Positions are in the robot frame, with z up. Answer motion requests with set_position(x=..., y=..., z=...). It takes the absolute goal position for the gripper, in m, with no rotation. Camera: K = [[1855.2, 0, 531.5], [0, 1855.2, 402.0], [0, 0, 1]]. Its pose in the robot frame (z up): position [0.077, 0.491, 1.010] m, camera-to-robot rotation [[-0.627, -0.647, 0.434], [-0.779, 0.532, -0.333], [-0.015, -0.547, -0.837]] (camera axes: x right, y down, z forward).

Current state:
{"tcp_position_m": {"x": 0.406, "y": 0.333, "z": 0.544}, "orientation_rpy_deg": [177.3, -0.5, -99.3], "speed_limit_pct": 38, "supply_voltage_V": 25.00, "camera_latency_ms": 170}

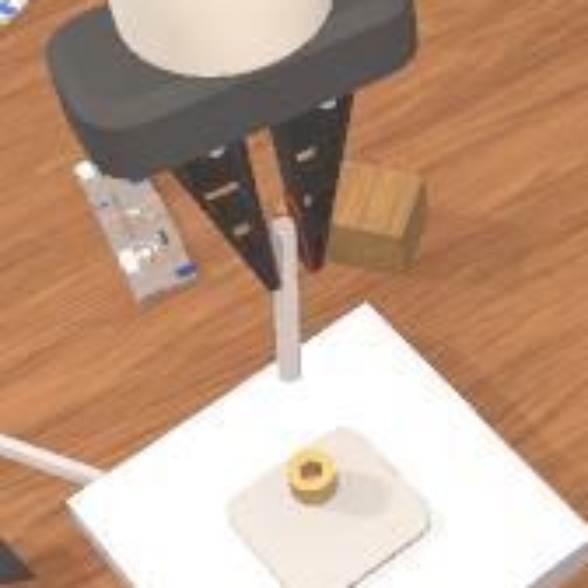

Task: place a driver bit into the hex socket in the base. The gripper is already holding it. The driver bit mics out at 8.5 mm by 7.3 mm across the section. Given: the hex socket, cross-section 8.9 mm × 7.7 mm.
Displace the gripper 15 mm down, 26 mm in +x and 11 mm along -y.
set_position(x=0.432, y=0.322, z=0.529)
